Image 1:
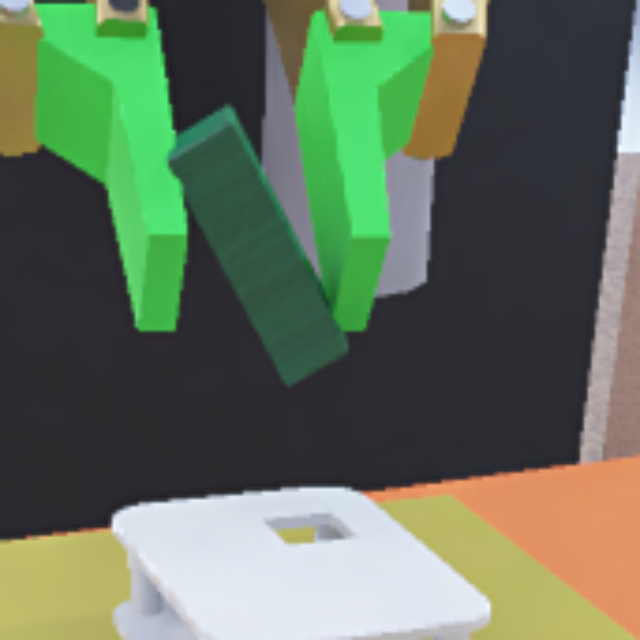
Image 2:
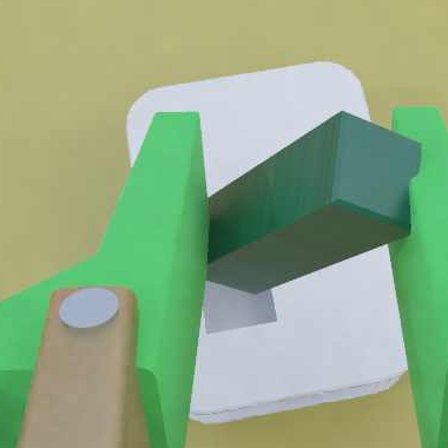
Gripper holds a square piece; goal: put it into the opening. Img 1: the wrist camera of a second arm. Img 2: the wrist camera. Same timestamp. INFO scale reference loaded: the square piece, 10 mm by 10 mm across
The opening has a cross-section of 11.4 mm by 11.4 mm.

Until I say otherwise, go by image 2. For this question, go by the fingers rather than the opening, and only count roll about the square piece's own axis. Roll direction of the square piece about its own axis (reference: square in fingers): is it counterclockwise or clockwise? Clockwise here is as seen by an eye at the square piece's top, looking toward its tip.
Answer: Clockwise

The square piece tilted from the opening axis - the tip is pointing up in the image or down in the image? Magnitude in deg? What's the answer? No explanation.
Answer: 1 degree up

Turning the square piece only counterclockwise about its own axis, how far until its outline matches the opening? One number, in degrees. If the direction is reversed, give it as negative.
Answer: 19

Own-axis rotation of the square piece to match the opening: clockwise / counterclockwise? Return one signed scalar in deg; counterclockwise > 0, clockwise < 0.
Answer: 19

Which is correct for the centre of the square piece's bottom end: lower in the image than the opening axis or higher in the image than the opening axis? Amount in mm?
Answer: 0.2 mm lower
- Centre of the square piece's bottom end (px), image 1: (316, 358)
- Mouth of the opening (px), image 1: (310, 528)
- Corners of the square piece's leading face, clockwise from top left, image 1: (287, 363), (342, 333), (346, 353), (290, 384)
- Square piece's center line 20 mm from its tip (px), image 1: (249, 231)
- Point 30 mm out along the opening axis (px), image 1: (318, 324)
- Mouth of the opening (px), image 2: (236, 293)
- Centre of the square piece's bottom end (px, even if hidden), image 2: (226, 249)
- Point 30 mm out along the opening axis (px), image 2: (223, 237)
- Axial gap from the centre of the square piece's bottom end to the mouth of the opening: 25.2 mm
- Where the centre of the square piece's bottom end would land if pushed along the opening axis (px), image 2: (236, 294)
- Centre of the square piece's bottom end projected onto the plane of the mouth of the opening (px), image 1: (309, 527)

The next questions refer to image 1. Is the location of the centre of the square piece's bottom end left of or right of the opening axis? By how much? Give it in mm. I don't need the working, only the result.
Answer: 0.1 mm left
